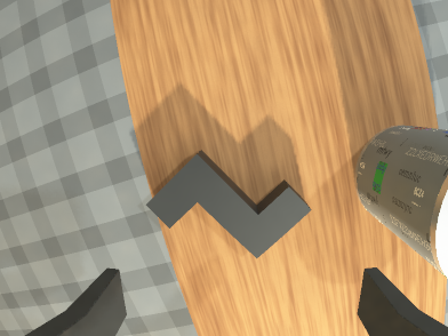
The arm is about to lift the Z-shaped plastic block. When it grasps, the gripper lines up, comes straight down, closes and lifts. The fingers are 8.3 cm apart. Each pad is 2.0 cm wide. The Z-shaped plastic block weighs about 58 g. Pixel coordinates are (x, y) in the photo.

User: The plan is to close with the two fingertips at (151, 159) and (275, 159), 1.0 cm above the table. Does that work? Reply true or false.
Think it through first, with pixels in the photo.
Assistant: Way in: clear.
The fingers overlap it by 1.2 cm from their tips.
They meet a corner or a slope.
That's too steep for friction to hold.
Answer: false
